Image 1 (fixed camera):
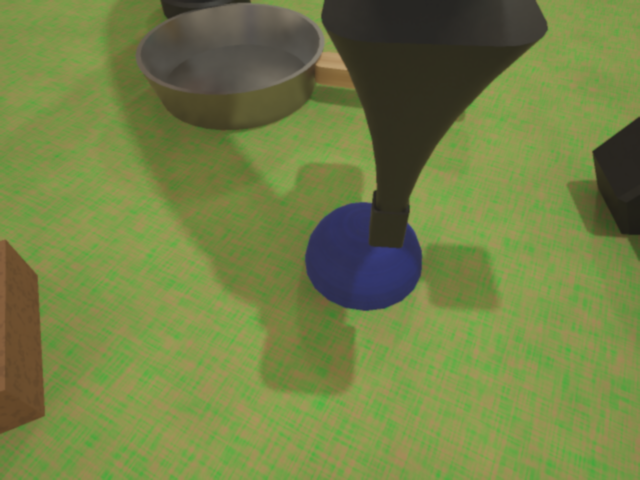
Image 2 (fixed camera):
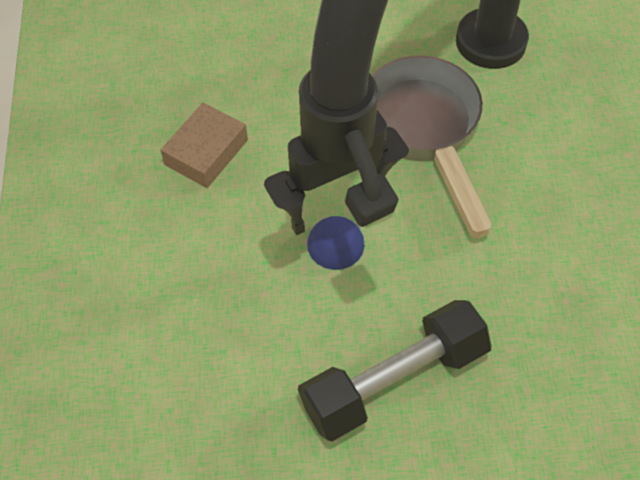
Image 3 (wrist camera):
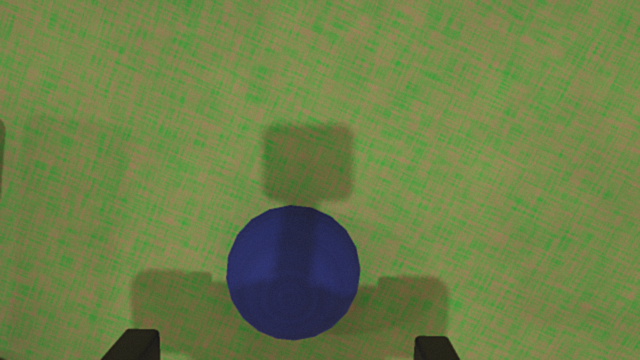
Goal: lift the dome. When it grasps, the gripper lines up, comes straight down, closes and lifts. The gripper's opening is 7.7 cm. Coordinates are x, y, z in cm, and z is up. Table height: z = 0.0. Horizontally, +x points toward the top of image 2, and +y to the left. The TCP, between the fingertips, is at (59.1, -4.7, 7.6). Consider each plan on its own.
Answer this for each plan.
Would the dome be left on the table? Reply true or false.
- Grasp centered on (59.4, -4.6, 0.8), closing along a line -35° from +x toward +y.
false
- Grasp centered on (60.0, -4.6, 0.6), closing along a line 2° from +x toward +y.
false
